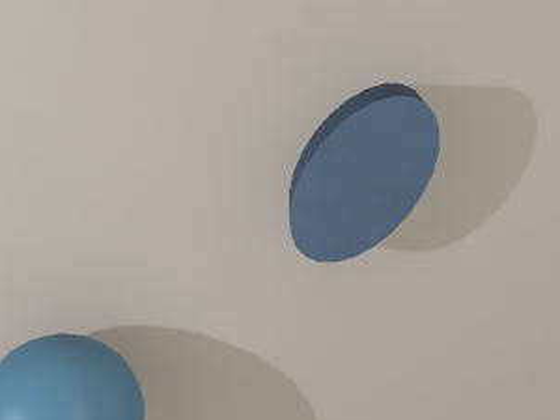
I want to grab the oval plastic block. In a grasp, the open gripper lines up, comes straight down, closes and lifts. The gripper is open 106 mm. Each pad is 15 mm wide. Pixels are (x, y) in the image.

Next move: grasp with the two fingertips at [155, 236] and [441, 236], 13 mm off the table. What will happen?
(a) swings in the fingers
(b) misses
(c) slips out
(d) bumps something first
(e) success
c
